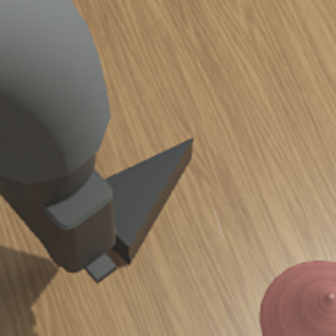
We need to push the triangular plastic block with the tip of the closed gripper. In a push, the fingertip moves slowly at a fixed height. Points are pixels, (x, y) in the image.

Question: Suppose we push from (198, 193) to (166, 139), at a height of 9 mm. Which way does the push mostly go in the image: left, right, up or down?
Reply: up

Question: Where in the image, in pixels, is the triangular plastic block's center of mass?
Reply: (132, 202)

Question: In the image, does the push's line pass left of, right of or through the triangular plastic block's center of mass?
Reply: Right of it

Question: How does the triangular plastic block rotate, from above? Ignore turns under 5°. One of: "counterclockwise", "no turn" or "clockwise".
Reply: counterclockwise
